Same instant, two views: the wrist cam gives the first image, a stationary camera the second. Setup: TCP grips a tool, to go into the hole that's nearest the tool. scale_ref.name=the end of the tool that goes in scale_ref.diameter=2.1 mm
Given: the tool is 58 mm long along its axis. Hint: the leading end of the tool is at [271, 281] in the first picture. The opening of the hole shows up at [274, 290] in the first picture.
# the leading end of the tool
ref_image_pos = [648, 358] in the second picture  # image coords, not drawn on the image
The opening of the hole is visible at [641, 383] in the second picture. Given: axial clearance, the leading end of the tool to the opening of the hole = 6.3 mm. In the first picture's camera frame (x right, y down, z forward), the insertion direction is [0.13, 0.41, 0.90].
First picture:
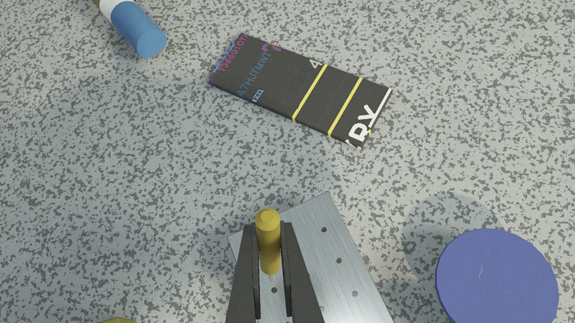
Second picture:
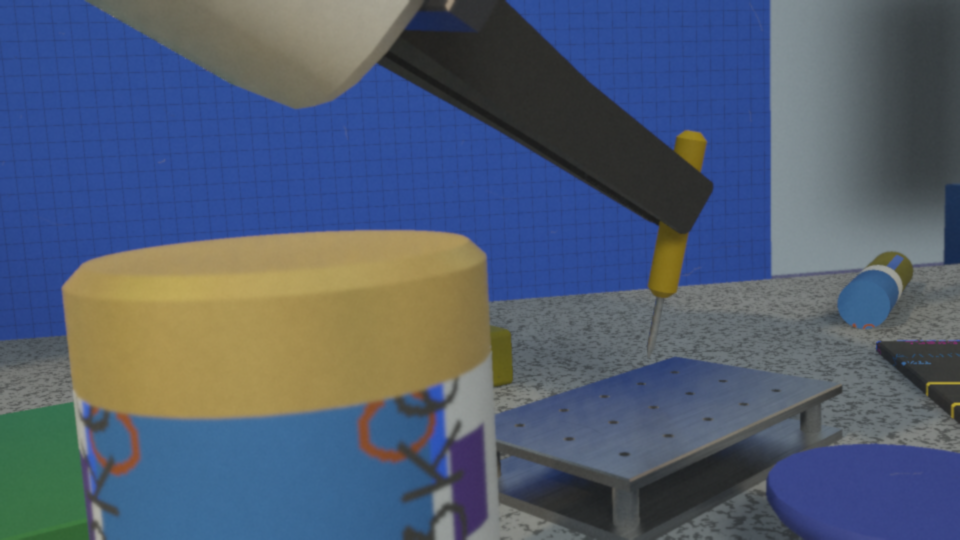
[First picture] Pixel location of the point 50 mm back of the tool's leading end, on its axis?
[268, 228]
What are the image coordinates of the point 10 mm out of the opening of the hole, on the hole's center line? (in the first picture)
[270, 286]
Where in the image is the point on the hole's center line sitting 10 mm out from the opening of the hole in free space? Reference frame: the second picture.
[640, 345]
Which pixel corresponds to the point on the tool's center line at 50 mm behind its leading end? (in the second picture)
[686, 165]
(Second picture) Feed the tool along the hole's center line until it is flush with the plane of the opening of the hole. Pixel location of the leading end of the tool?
[648, 382]
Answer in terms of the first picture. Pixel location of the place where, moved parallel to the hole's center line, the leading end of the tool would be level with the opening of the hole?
[274, 284]
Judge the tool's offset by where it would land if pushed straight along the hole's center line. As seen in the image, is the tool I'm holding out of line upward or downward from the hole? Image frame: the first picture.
upward
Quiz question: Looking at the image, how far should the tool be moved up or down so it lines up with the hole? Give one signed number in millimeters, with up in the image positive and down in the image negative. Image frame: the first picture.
-2.4 mm
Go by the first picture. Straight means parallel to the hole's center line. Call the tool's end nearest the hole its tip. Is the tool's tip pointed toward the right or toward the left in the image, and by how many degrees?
Toward the left, 8°
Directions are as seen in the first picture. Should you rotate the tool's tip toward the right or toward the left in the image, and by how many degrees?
Toward the right, 8°
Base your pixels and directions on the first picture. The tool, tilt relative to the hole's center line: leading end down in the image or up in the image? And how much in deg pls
Down, 9°
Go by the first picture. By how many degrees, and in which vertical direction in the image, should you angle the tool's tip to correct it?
9° up
